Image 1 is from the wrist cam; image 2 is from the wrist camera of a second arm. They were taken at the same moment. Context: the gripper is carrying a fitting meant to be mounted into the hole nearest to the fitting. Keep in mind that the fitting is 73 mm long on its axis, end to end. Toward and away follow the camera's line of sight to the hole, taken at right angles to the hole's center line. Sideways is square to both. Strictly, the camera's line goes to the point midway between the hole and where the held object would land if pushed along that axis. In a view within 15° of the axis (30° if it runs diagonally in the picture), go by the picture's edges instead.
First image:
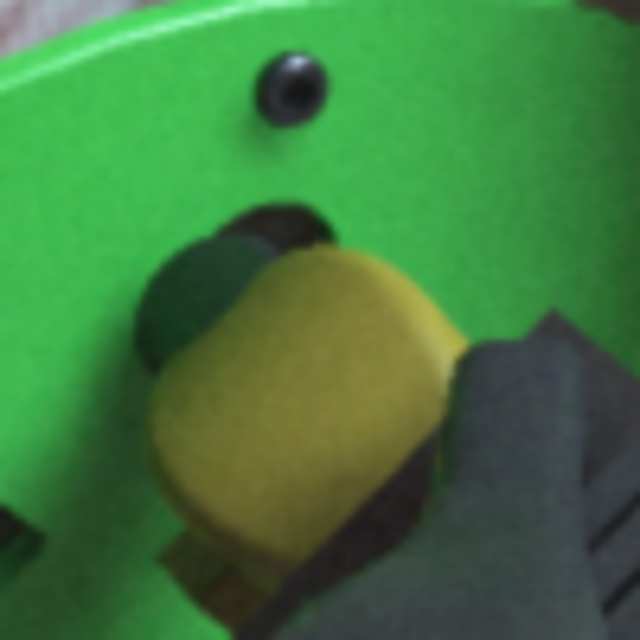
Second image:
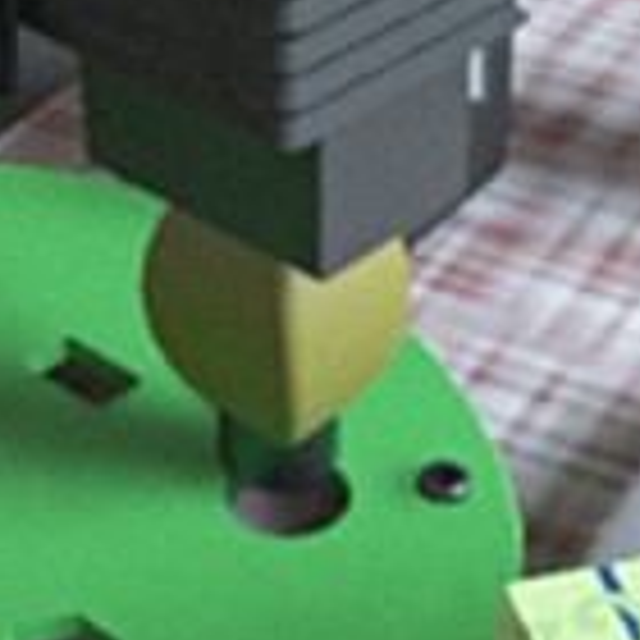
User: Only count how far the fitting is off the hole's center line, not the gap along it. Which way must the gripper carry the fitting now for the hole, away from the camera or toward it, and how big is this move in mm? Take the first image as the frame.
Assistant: Away from the camera, 3.3 mm.

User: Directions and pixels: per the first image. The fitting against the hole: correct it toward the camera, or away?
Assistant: away

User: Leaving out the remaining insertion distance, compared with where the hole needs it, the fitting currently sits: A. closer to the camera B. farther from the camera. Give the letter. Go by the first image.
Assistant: A

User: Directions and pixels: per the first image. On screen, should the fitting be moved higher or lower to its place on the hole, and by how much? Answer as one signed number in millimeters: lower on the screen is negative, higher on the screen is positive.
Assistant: +4.7 mm
